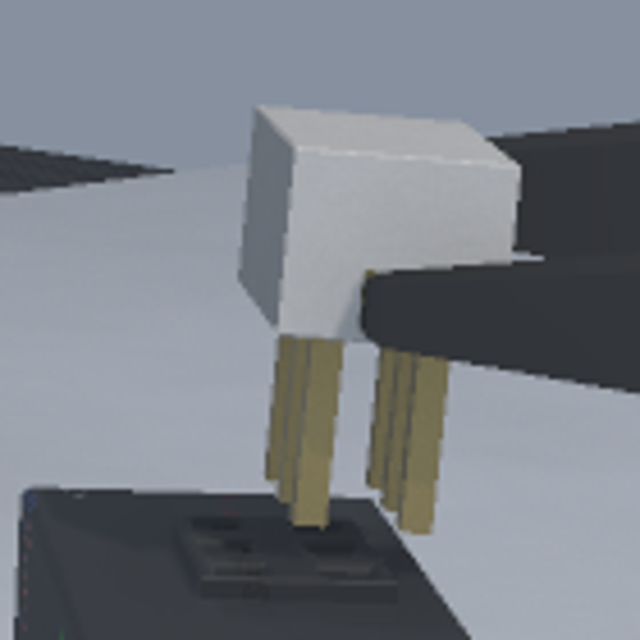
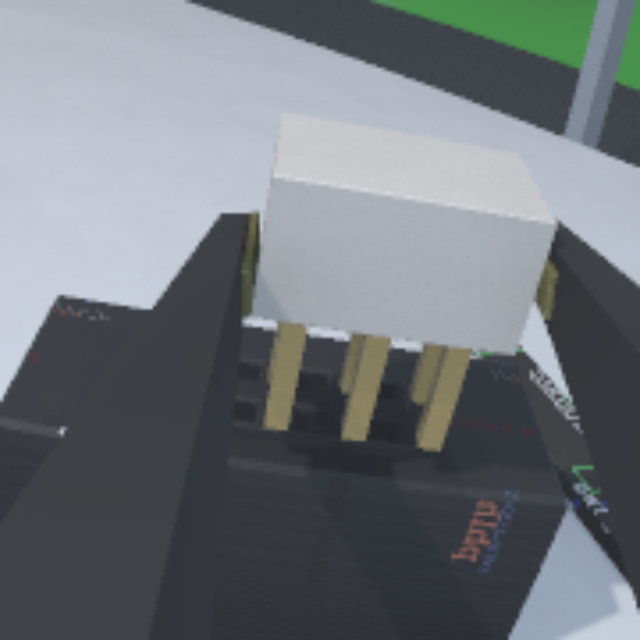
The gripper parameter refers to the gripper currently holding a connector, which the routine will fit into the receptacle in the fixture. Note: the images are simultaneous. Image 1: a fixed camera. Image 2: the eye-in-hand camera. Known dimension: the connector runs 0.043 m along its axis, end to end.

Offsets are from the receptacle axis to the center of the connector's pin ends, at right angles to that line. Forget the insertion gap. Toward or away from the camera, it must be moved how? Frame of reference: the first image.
Toward the camera

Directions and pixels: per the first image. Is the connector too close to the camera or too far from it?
Too far

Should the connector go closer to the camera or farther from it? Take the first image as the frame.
Closer

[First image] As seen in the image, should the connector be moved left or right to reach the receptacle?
Left

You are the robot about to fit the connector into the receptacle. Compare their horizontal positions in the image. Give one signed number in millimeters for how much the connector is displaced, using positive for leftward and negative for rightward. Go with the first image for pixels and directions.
-7.1 mm

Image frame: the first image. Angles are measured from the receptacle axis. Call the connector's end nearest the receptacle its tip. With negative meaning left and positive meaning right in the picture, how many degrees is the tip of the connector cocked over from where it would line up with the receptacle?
-3°

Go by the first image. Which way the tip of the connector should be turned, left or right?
It should be turned to the right.

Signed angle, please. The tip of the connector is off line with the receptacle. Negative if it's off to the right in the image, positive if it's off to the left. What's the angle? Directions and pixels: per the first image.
3°
